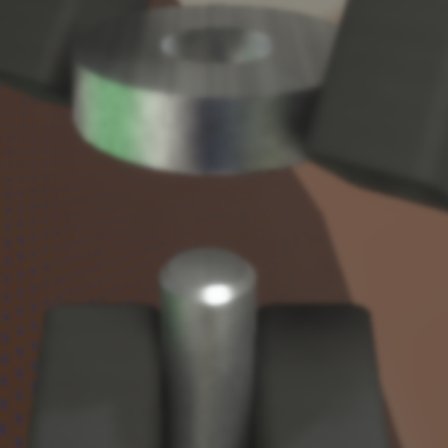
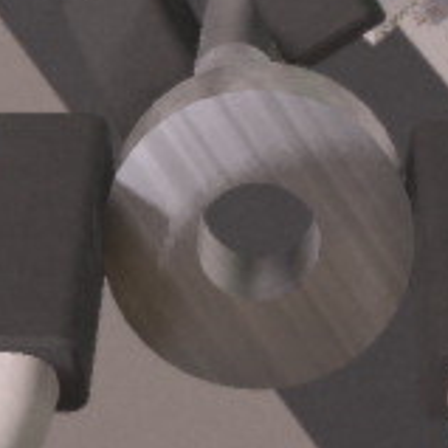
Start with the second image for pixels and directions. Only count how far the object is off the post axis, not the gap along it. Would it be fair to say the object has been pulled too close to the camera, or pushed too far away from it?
pushed
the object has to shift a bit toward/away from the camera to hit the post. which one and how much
toward, 5 mm
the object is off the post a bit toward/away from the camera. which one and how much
away, 5 mm
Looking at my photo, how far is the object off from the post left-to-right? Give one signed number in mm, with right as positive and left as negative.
+3 mm
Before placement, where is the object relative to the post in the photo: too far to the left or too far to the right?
It's too far to the right.
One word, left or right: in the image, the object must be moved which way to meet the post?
left
